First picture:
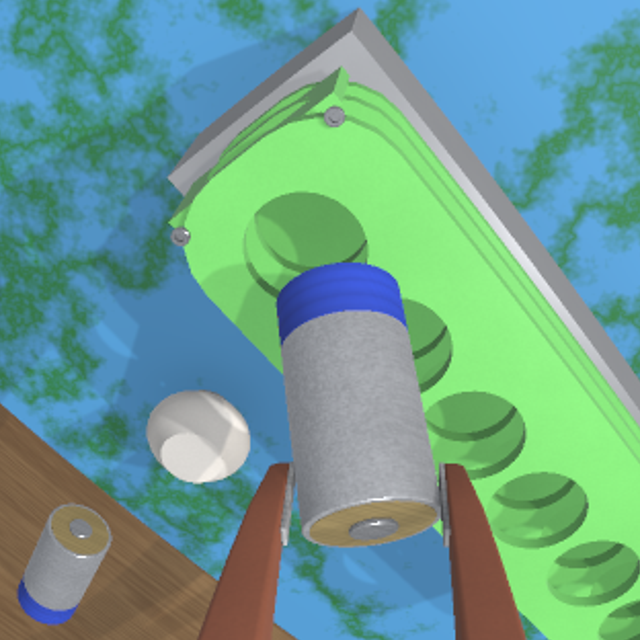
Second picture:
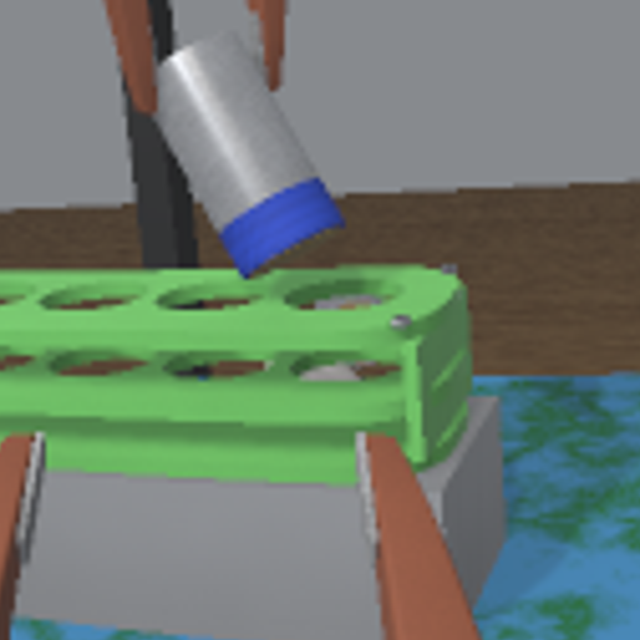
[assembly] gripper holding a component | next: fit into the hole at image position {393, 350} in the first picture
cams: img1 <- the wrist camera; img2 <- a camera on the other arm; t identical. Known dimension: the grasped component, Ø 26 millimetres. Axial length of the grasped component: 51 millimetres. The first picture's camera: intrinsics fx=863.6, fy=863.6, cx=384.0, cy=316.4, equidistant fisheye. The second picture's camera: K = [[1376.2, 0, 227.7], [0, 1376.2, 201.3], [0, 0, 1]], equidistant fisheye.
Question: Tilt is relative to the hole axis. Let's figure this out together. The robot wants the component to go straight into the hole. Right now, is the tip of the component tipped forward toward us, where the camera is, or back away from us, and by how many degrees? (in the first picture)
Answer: Forward toward us, 28 degrees.

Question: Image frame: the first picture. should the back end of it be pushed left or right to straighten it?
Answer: left

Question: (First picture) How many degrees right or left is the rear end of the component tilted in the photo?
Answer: 12° right.

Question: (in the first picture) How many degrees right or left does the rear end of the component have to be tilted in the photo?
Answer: 12° left.

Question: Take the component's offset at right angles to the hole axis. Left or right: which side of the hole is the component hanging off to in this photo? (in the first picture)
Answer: left

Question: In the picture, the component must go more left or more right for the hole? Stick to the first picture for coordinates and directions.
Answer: More right

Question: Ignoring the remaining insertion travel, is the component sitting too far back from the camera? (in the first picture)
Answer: No.

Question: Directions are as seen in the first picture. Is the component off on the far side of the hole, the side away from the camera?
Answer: No
